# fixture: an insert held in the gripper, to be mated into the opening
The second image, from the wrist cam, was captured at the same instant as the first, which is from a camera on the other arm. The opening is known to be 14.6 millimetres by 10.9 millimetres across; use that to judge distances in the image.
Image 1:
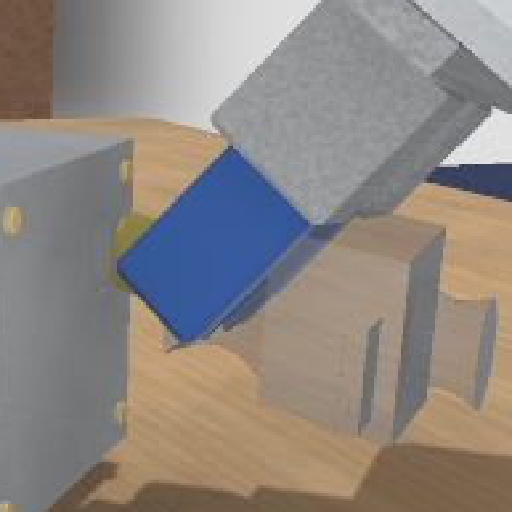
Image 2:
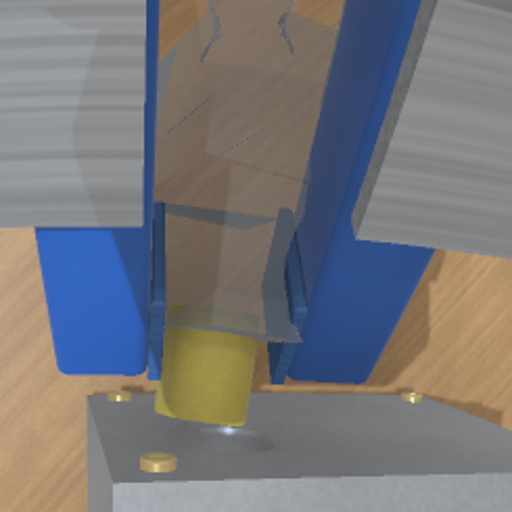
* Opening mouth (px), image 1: x=101, y=252
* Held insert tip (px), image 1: x=124, y=250
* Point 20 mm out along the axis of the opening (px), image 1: x=216, y=266
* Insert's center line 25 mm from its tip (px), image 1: x=260, y=289
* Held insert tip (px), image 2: x=198, y=419
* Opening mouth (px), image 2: x=230, y=439
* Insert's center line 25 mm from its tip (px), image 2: x=224, y=230
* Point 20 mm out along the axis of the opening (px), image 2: x=234, y=286
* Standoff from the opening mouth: 3 mm
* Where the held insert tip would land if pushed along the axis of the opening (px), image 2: x=198, y=439
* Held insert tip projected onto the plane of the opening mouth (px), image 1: x=109, y=248
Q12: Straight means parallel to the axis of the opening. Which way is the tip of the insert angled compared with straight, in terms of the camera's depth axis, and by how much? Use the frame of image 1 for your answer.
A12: Away from the camera, 7°
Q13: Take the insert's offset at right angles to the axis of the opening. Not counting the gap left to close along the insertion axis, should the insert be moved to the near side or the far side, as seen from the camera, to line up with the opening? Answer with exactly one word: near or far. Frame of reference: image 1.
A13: near
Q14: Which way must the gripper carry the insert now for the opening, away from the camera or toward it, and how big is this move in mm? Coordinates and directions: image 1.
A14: Toward the camera, 4 mm.
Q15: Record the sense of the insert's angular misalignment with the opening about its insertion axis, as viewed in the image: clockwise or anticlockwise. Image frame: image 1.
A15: anticlockwise
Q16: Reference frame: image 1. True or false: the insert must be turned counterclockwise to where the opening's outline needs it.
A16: False
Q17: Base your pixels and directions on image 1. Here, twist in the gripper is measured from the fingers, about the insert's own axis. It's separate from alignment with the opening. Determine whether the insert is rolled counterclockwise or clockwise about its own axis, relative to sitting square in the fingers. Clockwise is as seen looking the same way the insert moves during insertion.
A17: Counterclockwise
